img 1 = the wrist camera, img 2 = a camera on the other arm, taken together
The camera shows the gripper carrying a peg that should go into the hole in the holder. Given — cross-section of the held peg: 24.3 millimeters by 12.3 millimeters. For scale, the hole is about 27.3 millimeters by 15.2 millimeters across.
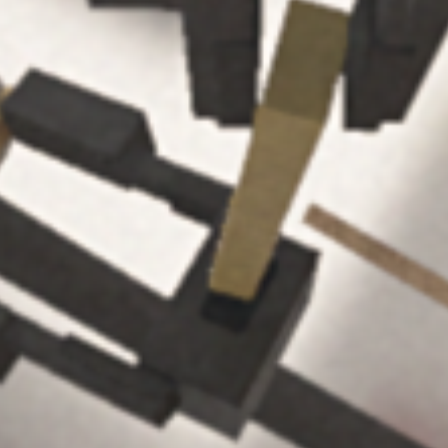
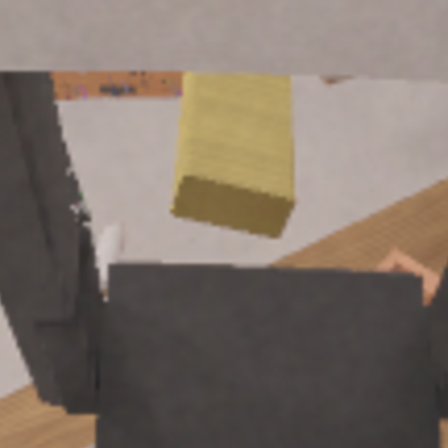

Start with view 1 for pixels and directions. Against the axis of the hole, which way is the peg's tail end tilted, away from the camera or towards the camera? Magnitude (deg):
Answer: towards, 4°
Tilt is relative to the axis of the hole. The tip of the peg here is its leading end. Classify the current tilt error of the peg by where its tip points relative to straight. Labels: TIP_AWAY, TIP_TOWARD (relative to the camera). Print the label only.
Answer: TIP_AWAY
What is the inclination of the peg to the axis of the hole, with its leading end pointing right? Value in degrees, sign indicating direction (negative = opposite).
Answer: -5
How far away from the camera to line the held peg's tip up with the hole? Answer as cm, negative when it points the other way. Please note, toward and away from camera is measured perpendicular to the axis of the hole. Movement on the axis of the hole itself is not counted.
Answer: -0.03
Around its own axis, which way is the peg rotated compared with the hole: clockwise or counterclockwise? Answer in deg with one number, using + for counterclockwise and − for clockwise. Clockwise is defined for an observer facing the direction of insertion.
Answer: 13
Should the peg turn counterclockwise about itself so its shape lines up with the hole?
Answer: no
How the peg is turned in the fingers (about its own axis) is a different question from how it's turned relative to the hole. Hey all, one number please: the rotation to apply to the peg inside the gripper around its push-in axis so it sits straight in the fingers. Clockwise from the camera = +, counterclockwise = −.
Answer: -13°
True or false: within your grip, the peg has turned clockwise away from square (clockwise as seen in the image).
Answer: True
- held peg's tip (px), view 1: (240, 253)
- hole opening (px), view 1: (239, 287)
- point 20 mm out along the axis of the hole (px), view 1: (241, 261)
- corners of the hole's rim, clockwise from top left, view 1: (237, 240), (282, 261), (242, 337), (195, 314)
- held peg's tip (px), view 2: (232, 207)
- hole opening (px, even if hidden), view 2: (233, 311)
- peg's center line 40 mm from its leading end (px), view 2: (236, 90)
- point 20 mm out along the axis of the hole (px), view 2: (233, 229)
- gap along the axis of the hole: 2.54 cm
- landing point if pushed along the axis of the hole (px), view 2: (233, 310)
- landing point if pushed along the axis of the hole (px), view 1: (238, 286)
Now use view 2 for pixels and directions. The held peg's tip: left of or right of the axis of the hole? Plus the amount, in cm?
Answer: left, 0.01 cm
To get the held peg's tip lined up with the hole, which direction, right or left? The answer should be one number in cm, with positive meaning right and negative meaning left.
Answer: 0.01
